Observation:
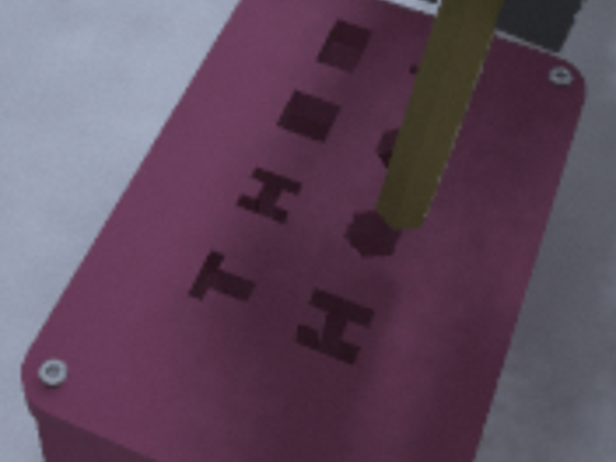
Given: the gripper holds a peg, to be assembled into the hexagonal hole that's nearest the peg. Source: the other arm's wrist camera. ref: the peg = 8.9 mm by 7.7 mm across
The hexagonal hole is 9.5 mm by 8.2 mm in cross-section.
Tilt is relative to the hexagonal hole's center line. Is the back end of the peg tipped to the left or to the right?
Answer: right

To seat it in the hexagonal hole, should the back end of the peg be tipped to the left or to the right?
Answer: left

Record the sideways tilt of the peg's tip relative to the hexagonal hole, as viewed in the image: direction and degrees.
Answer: Left, 3°

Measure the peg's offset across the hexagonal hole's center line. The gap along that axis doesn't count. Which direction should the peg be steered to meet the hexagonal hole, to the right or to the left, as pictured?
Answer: It should be steered to the left.

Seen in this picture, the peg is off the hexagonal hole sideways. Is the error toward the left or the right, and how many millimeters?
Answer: Toward the right, 3.7 mm

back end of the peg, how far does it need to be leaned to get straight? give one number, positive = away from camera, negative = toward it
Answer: -2°
